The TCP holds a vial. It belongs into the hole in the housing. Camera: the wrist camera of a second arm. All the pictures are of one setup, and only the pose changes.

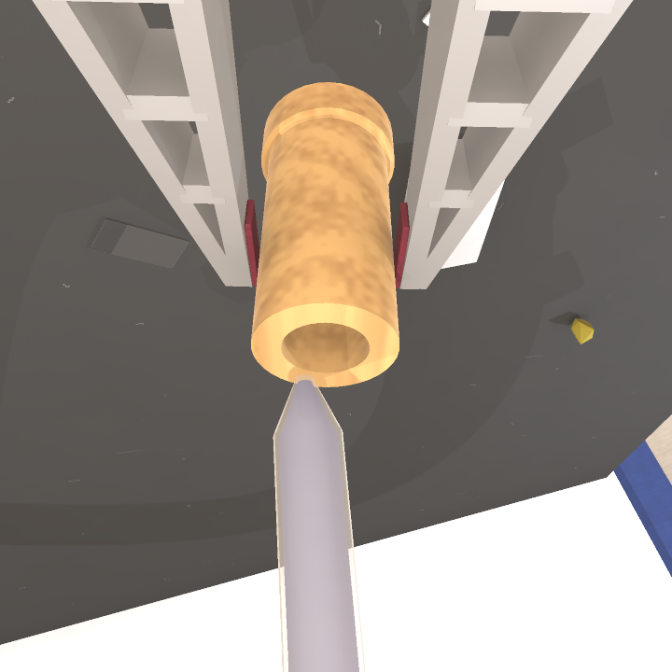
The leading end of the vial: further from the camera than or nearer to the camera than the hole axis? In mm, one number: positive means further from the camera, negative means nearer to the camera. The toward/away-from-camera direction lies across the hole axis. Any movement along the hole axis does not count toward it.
4
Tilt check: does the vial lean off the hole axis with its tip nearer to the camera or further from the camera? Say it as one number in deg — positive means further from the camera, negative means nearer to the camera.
-6
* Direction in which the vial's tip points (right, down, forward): [-0.09, -0.87, 0.48]

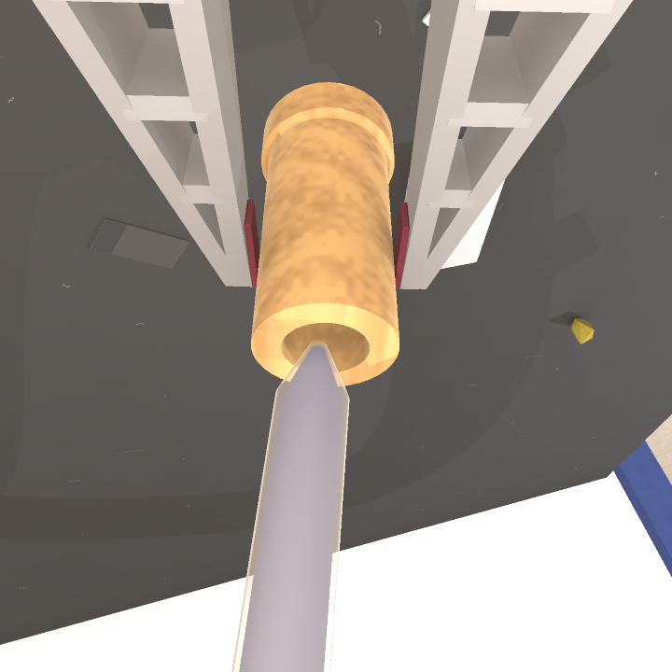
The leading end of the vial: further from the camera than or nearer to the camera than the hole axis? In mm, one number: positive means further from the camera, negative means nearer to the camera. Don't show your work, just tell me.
-2
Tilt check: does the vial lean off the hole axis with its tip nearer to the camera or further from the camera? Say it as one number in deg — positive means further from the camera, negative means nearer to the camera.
4
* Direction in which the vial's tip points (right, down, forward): [0.07, -0.77, 0.63]

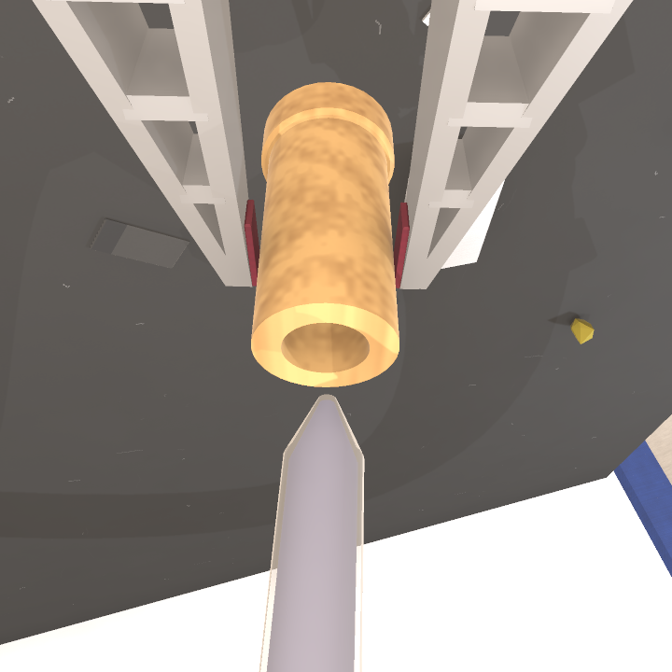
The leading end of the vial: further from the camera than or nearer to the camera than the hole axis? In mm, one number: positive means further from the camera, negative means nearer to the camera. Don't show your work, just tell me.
-4
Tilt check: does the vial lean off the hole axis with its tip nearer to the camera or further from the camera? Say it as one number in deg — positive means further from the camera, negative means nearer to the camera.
7
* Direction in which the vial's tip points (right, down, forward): [0.04, -0.74, 0.67]

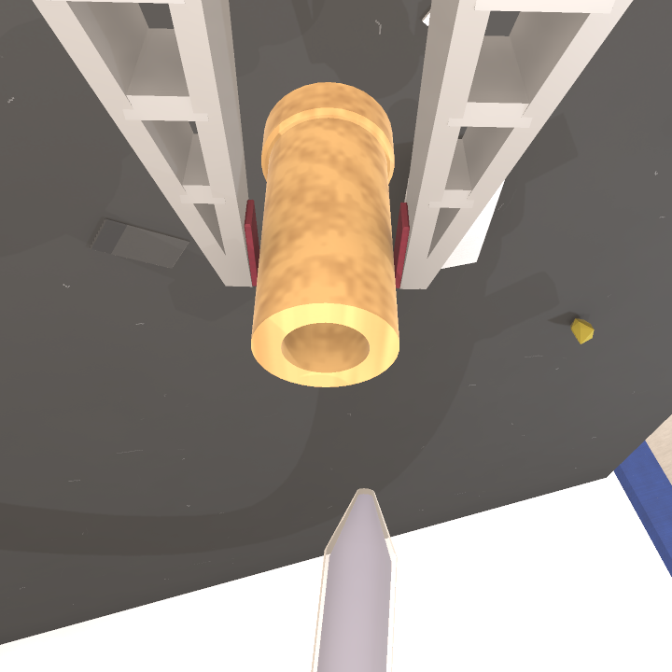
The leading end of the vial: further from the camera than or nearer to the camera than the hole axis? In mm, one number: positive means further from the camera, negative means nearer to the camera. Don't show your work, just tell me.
11
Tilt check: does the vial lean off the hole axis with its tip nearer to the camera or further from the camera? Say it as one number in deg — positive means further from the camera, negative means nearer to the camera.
-1
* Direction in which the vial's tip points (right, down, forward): [0.10, -0.82, 0.57]

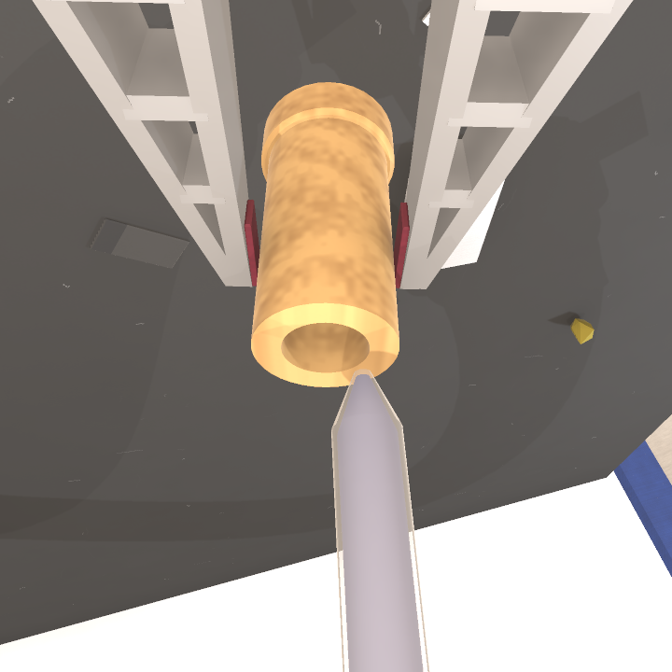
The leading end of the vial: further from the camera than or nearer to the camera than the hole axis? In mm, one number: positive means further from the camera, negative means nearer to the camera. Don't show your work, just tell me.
2
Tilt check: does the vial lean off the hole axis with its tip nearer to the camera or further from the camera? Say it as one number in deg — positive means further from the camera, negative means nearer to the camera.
-4
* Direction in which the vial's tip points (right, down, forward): [-0.05, -0.85, 0.52]

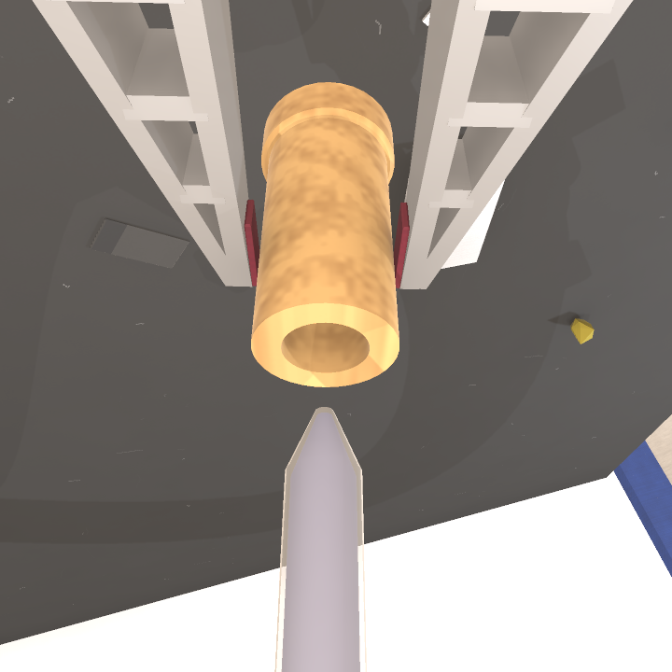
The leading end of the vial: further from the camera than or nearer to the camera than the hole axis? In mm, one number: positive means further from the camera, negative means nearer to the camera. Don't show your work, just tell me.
0
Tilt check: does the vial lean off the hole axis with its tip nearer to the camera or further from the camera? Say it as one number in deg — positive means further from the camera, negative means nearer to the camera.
0
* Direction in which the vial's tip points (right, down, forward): [0.00, -0.81, 0.58]

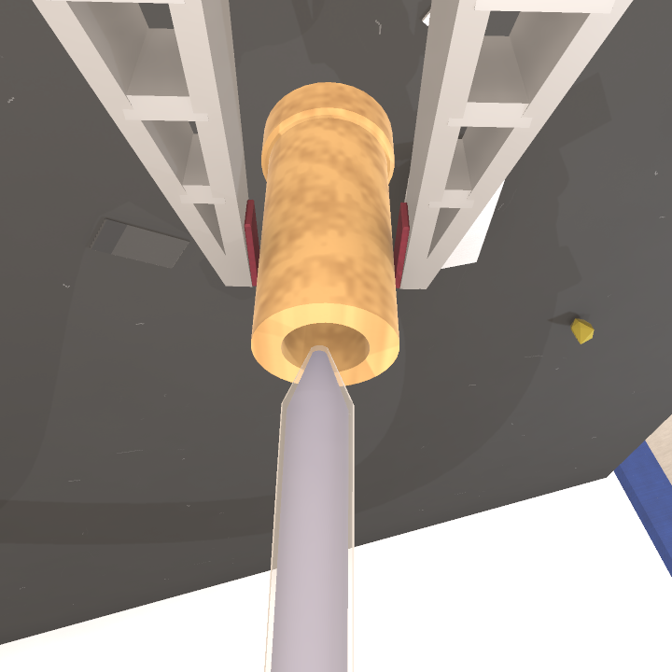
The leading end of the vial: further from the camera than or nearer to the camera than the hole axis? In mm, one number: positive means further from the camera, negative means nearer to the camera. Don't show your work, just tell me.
-2
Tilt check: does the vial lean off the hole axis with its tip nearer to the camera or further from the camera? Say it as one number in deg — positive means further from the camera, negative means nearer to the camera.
-5
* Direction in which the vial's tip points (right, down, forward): [0.01, -0.86, 0.51]

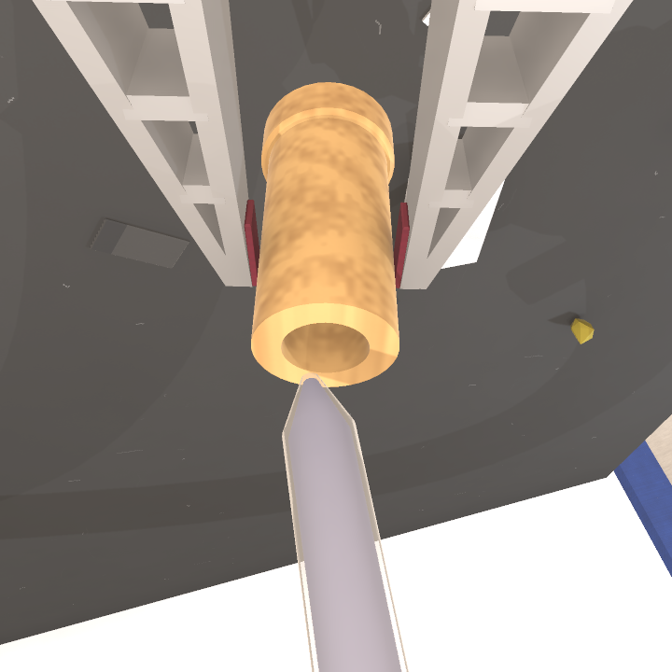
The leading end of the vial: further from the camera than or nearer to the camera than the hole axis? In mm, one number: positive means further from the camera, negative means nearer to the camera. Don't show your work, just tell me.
0
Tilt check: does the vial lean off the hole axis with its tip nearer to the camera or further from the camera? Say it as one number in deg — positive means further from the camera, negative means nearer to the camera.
5
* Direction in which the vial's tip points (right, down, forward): [-0.16, -0.76, 0.63]
